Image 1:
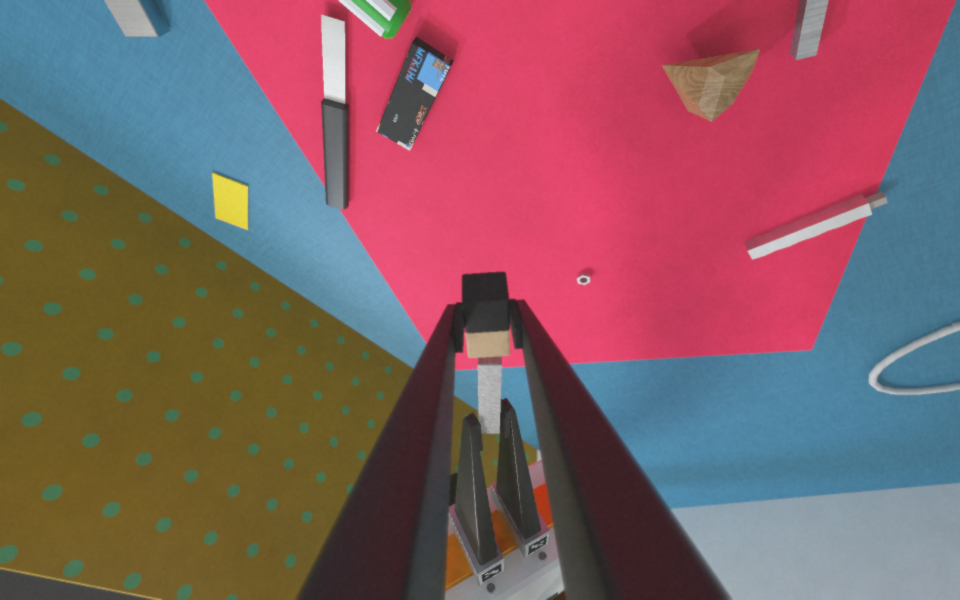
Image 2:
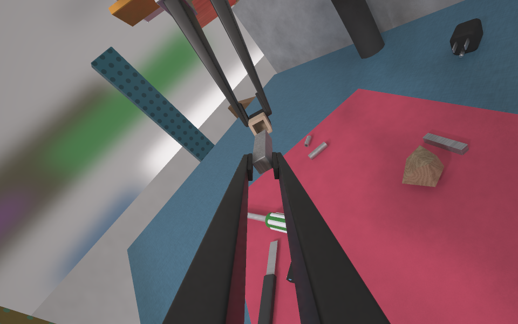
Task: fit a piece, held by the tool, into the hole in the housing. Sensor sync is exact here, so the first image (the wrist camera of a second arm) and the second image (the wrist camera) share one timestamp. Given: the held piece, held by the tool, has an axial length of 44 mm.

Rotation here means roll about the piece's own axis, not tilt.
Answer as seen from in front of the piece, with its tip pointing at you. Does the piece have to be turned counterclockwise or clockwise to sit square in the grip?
Counterclockwise
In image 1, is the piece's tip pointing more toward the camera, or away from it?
Toward
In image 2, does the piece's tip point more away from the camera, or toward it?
Away
